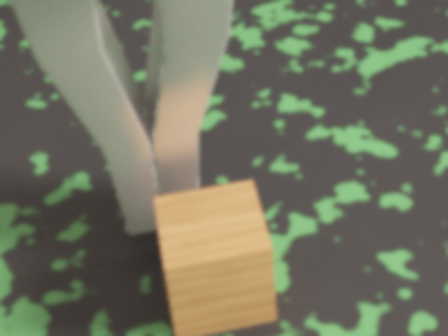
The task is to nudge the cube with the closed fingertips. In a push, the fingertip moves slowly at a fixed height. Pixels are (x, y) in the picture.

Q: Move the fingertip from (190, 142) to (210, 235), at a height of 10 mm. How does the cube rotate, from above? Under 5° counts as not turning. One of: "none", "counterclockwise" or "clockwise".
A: none
